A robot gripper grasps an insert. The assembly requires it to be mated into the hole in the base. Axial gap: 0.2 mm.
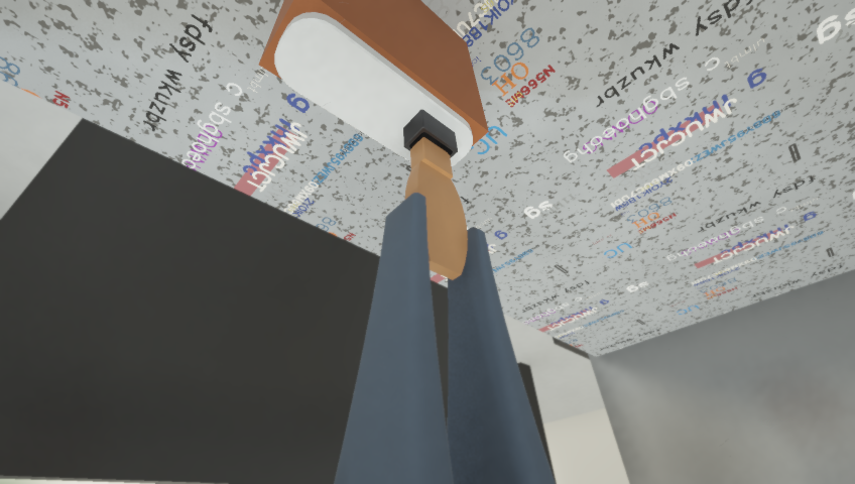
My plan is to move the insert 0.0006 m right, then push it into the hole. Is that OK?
Yes. It's already straight, so go ahead.

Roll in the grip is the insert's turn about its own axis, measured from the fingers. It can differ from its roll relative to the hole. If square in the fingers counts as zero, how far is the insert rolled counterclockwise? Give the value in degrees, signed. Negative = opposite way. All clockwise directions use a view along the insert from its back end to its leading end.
0

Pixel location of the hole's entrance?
(431, 149)

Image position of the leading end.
(430, 150)

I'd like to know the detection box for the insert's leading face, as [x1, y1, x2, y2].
[411, 136, 447, 163]

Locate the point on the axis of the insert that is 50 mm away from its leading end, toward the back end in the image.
(439, 247)

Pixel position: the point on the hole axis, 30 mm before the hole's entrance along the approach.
(436, 202)

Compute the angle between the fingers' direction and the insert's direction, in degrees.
2°

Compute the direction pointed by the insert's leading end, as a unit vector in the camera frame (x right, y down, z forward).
[-0.06, -0.79, 0.61]

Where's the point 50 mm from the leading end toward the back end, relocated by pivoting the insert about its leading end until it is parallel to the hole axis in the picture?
(439, 247)

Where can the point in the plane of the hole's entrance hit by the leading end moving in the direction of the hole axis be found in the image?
(430, 150)

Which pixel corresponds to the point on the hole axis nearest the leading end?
(431, 149)
